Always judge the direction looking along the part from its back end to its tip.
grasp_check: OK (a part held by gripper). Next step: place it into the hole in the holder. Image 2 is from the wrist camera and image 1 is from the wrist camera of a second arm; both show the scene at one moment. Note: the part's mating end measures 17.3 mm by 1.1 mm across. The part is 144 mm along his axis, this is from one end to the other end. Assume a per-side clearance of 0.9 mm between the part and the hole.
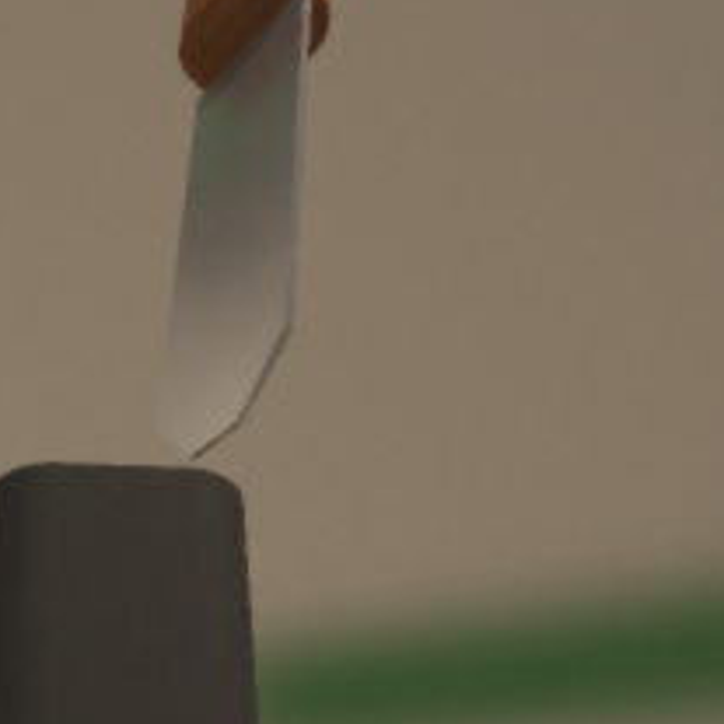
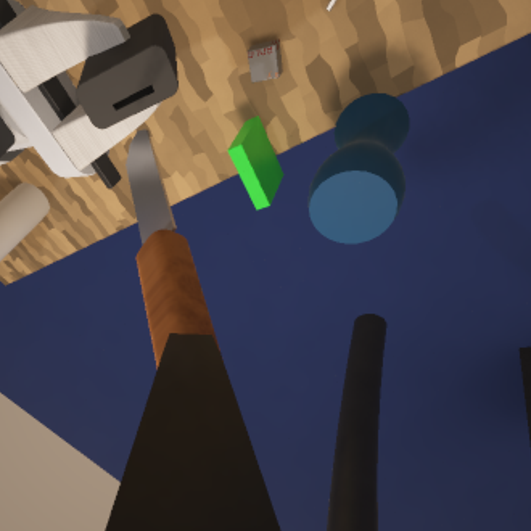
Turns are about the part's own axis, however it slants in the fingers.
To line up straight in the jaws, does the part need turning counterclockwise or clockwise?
counterclockwise
